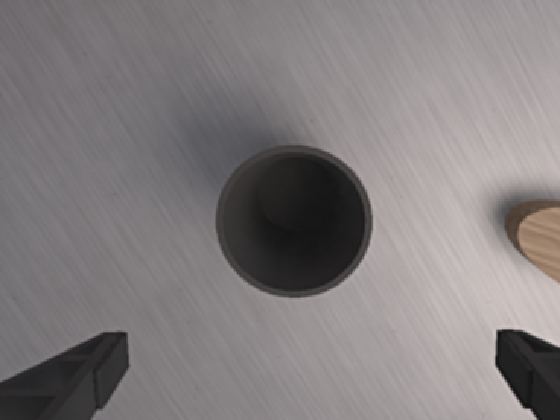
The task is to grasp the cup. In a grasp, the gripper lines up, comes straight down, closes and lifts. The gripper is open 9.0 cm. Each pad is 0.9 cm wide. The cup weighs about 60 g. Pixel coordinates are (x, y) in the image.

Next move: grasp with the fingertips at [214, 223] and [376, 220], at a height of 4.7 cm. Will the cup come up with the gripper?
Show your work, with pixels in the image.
Way in: clear.
The fingers overlap it by 3.5 cm from their tips.
Width at the pads: 7.3 cm
Once gripped, the pads press on it head-on.
Weight: about 60 g
Center of mass: [295, 205], 0.8 cm horizontally from the middle of where it's gripped
The pads can hold that.
Answer: Yes.
